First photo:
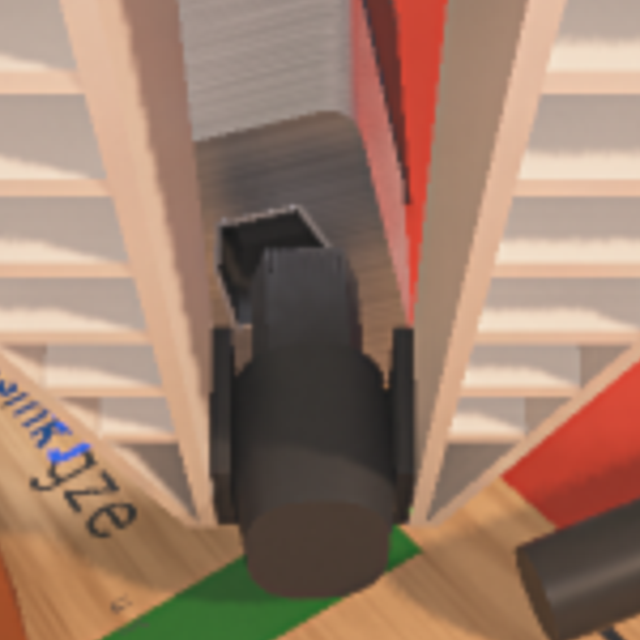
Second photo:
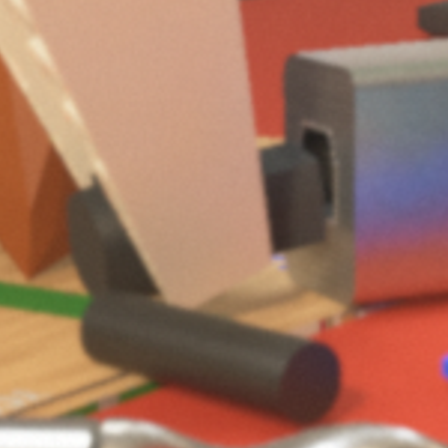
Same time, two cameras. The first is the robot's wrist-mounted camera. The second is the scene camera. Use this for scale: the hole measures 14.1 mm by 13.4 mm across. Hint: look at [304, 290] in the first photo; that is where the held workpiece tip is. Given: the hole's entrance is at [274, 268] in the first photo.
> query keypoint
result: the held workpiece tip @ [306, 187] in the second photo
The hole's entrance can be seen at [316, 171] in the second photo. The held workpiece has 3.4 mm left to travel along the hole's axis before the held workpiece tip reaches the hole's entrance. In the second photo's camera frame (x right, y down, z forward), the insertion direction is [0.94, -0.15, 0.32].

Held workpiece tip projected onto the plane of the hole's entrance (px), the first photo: [304, 274]
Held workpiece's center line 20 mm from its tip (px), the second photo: [195, 219]
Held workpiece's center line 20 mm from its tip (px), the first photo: [310, 417]
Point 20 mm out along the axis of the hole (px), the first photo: [271, 371]
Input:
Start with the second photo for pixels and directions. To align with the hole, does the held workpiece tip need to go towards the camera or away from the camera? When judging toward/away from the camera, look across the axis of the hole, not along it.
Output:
Away
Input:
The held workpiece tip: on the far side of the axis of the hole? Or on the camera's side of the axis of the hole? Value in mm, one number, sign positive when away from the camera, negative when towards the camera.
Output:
-2.8
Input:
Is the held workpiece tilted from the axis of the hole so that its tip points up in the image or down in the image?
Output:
Up
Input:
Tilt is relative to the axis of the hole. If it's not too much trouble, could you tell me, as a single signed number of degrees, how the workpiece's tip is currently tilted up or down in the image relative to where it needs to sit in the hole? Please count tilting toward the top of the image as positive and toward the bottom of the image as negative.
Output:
+8.8°
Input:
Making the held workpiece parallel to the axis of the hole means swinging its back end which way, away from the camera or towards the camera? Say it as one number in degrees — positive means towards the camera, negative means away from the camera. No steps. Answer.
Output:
1.7
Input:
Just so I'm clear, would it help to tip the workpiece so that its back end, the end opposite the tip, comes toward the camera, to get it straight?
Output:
Yes
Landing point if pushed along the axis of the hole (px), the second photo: [325, 185]
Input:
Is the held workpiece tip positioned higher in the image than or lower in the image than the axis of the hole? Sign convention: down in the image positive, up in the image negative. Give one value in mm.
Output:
2.4
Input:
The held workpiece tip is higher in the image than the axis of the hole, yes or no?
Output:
No
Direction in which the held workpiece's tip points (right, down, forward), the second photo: [0.92, -0.30, 0.27]
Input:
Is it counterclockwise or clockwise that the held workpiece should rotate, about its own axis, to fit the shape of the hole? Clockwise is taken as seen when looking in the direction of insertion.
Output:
Counterclockwise
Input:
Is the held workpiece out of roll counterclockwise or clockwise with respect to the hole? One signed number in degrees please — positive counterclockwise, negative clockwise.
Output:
-14.2
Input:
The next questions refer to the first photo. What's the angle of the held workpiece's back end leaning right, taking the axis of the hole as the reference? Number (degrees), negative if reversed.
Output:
2.5
